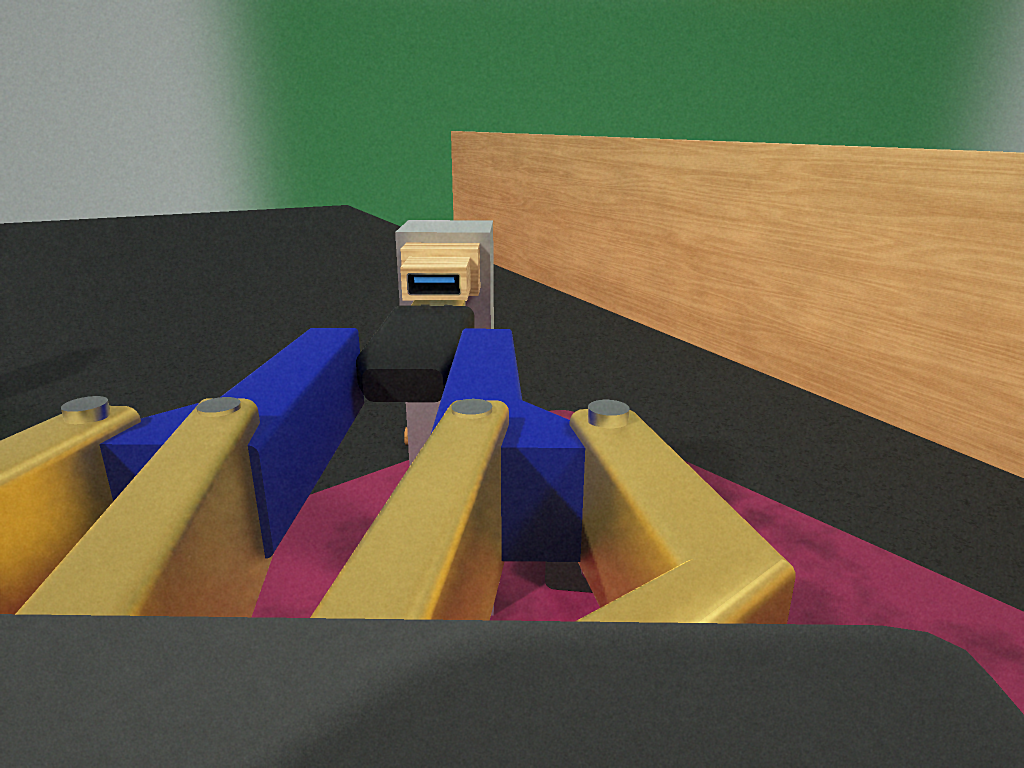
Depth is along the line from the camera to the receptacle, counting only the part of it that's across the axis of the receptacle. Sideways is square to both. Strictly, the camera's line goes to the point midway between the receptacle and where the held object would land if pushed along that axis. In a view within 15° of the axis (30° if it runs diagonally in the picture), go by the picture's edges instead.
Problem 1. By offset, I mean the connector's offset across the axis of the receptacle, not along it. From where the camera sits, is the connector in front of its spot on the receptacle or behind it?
behind

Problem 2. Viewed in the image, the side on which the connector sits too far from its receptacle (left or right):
Right

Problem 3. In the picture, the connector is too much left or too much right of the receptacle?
Too much right

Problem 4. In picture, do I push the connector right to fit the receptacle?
No
